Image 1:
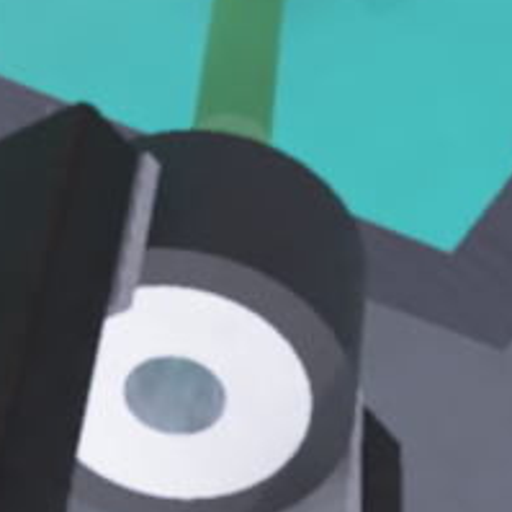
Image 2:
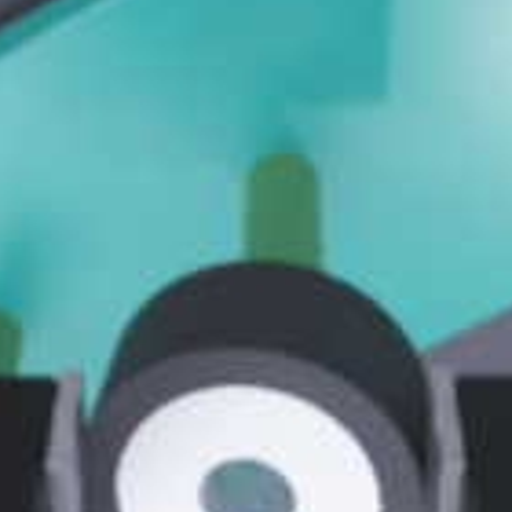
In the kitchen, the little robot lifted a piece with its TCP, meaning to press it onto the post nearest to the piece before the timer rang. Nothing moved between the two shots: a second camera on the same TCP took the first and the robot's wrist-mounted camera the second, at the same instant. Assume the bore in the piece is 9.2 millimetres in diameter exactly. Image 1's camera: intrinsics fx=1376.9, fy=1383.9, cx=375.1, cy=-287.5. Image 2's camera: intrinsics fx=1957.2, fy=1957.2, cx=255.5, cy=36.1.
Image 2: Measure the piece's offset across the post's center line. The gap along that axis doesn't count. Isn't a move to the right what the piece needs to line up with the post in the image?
Yes
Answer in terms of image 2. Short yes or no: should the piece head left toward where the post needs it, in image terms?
No
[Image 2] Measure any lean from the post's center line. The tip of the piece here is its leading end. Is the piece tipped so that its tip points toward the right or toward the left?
Its tip points toward the right.
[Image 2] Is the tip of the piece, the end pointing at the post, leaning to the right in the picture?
Yes
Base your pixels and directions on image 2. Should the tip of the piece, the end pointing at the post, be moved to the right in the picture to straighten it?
No
